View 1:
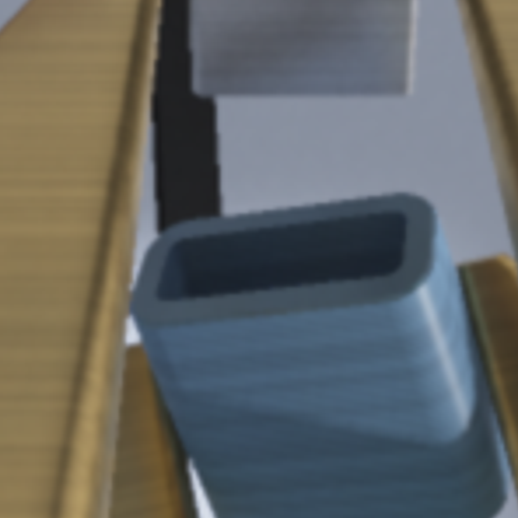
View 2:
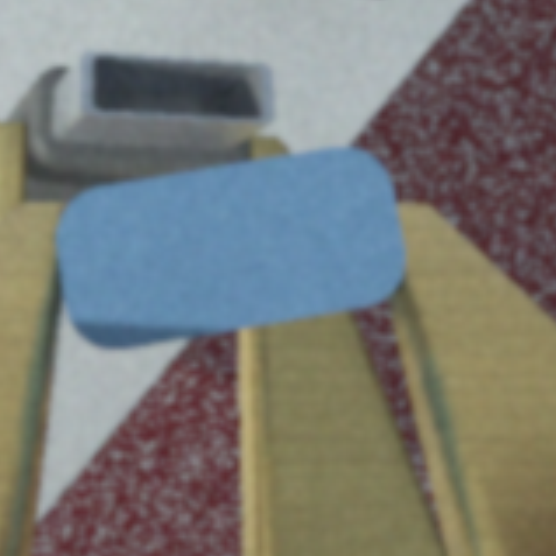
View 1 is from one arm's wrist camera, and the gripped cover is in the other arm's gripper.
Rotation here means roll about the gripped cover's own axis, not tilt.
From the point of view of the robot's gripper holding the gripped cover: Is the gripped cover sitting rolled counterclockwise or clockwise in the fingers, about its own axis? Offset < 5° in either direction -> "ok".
counterclockwise
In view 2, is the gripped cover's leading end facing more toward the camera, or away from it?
away
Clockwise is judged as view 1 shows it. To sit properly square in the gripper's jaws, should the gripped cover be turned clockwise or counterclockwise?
counterclockwise
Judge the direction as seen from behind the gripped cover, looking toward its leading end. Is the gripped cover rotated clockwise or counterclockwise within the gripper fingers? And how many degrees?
9.8° counterclockwise
